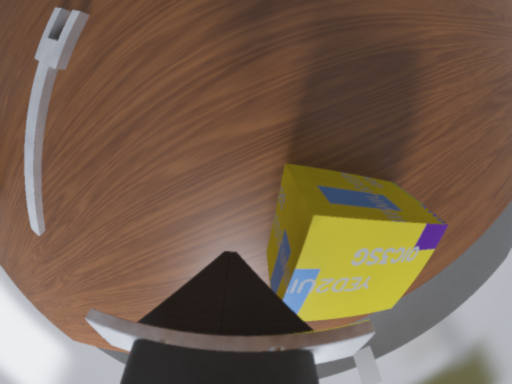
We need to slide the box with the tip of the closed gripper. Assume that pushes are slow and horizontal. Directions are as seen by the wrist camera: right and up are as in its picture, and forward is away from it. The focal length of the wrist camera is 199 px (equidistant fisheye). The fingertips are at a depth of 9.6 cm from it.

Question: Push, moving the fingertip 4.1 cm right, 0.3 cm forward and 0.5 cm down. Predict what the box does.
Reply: It slides along with almost no turn.
